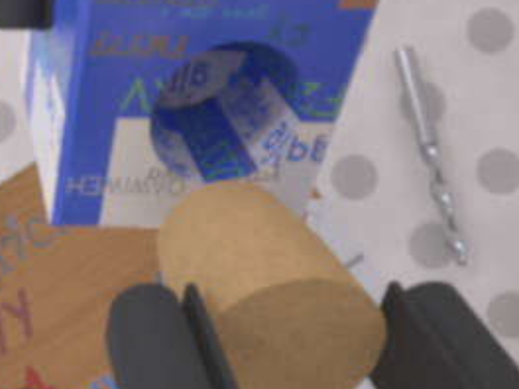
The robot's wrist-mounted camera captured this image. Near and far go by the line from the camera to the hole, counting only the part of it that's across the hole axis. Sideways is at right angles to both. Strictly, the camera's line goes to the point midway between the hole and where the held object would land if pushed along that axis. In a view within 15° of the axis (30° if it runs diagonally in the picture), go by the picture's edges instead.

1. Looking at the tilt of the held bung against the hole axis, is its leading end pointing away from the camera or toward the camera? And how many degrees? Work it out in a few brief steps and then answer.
If it were straight, the held bung would be seen about 38° from end-on
It's seen about 38° from end-on
Its back end leans 38 - 38 = 0°
Final answer: 0 deg
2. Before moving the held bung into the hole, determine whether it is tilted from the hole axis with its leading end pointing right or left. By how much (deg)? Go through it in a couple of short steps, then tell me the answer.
Leading end at (219, 235)
30 mm back along its center line: (279, 344)
If it were straight, that would be at (274, 348)
The difference has a component of 6.5 px right
At about 7.06 px/mm, that's 6.5 / 7.06 = 0.9 mm
Its back end leans asin(0.9 / 30) = 2° that way, so its leading end points left
Final answer: left, 2 deg
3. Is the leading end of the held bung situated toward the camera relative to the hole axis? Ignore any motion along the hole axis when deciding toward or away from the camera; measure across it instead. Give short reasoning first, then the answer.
Leading end at (219, 235), hole at (226, 116)
Gap along the axis ≈ 14.2 mm
Pushed straight in, it lands at (199, 194)
Its miss has a component of 55.4 px away from the camera
Scale that way ≈ 4.51 px/mm
Offset = 55.4 / 4.51 = 12.3 mm
Final answer: no
